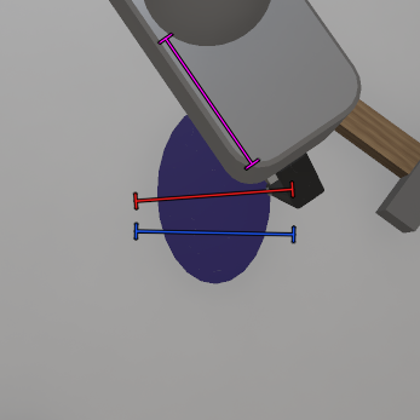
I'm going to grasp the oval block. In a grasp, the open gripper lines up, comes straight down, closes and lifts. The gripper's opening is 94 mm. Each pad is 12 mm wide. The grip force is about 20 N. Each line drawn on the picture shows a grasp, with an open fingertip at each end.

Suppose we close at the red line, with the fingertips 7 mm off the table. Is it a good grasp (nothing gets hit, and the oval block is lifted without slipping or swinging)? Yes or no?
Yes
